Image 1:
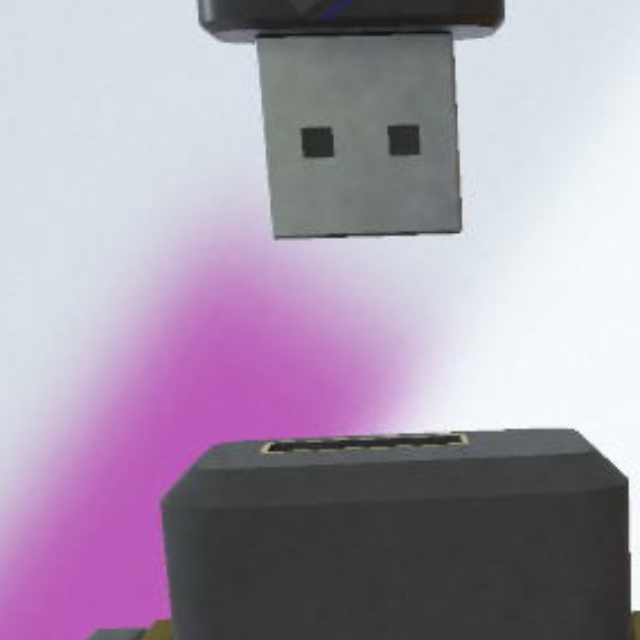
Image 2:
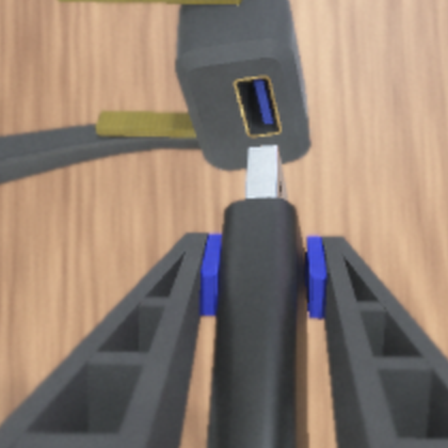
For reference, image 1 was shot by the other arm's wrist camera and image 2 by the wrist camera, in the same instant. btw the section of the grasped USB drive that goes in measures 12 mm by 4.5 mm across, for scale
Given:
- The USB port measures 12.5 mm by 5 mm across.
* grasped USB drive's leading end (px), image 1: [368, 235]
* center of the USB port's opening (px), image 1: [365, 443]
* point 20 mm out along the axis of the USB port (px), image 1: [345, 124]
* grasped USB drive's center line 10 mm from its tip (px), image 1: [357, 69]
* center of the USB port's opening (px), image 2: [258, 107]
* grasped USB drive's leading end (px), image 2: [268, 172]
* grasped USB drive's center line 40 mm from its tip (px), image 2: [261, 424]
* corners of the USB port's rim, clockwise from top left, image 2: [235, 81], [267, 76], [280, 131], [250, 136]
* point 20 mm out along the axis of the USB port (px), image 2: [261, 203]
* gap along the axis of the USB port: 13.2 mm
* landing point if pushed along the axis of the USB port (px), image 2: [265, 110]
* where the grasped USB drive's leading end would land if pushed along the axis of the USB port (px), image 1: [381, 441]
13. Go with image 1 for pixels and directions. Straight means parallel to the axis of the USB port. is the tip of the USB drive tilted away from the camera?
yes
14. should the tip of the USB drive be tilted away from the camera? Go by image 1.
no
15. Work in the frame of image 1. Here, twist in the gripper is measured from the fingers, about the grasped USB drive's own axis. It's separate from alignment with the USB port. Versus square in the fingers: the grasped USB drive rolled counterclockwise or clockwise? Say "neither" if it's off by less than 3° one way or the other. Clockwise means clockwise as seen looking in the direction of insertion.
counterclockwise
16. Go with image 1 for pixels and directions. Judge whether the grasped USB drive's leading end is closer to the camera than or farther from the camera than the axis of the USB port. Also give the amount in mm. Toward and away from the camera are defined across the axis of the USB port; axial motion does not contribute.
farther, 1.0 mm
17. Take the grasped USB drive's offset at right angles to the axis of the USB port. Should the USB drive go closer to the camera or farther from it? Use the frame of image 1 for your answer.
Closer
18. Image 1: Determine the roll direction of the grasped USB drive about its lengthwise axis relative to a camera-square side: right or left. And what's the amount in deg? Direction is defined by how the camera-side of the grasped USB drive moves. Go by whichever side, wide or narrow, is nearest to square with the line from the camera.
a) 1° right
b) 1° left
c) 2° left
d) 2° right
c
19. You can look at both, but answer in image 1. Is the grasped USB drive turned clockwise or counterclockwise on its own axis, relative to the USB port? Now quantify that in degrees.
clockwise, 1°
